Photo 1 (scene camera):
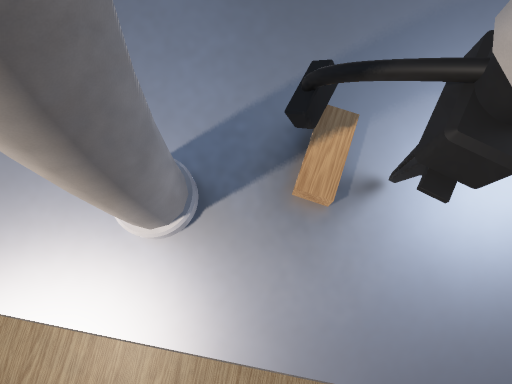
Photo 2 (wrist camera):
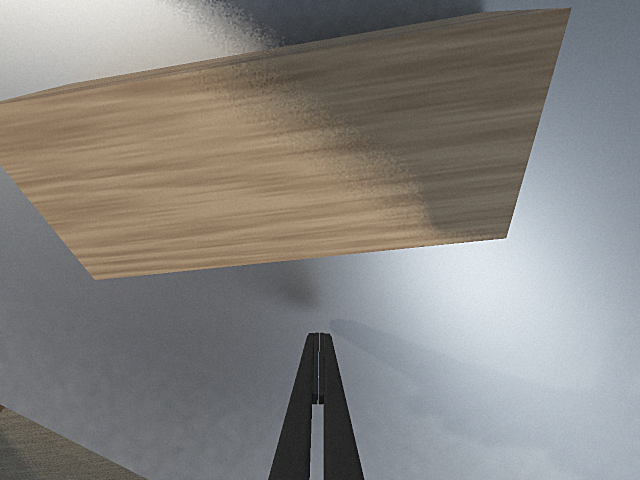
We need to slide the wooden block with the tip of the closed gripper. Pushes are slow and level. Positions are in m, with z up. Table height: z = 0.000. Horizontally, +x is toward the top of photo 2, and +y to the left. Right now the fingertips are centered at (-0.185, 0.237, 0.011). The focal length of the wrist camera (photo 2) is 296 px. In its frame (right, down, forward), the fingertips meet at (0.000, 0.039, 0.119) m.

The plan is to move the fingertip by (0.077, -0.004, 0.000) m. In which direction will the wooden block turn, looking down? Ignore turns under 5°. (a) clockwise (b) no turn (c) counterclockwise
c
